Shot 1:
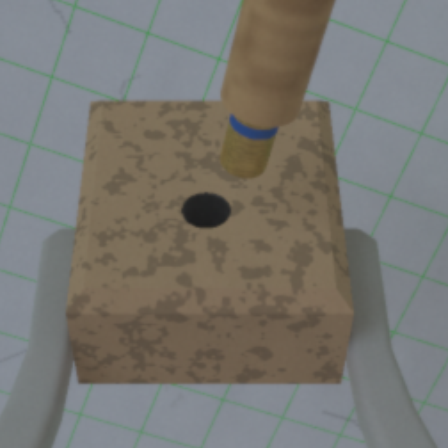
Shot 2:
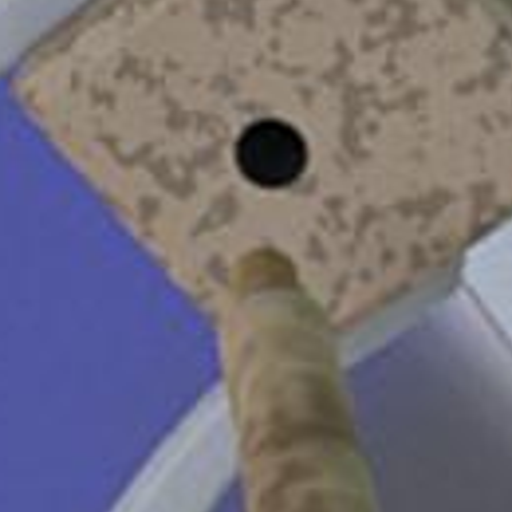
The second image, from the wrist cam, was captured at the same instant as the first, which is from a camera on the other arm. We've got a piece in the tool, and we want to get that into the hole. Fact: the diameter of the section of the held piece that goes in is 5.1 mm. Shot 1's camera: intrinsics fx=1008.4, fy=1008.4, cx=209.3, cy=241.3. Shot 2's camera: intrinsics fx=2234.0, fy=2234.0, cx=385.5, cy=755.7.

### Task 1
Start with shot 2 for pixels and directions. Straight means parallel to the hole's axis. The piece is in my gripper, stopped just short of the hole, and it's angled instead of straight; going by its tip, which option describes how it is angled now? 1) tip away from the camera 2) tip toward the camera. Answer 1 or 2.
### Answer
2
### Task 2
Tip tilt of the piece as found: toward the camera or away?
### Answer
As found, the tip is tilted 5° toward the camera.
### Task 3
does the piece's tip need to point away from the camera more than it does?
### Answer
yes
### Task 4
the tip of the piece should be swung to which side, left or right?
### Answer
right
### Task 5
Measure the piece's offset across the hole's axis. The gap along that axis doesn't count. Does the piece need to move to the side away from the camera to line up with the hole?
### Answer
No
